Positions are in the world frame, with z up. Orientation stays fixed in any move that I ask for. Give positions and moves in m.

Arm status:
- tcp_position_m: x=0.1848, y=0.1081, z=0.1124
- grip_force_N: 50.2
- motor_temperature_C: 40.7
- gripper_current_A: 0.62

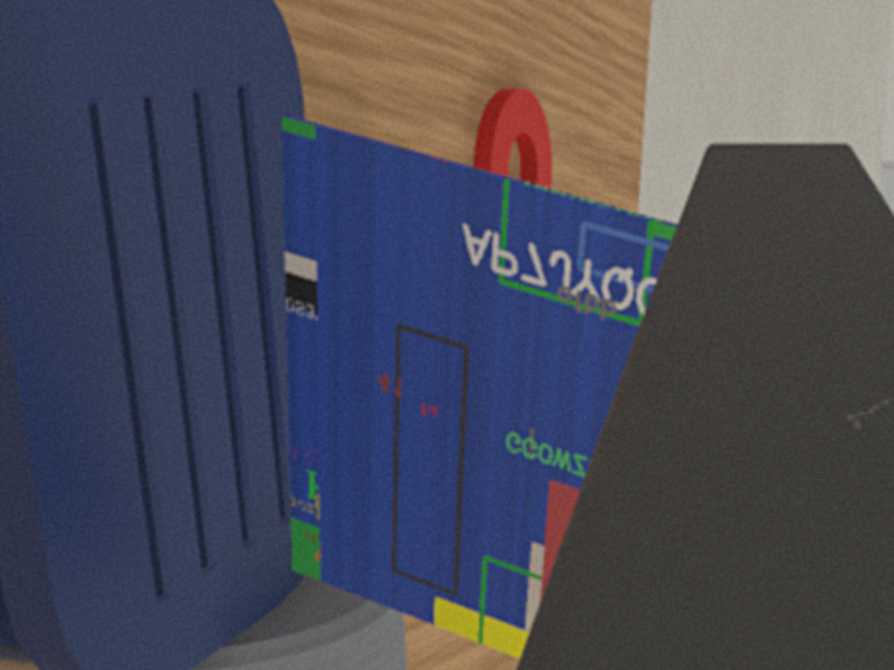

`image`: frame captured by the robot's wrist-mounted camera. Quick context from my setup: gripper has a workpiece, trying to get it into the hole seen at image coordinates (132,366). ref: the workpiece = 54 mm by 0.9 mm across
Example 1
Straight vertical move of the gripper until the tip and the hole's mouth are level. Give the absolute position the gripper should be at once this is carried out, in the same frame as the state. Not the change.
x=0.1848, y=0.1081, z=0.0973
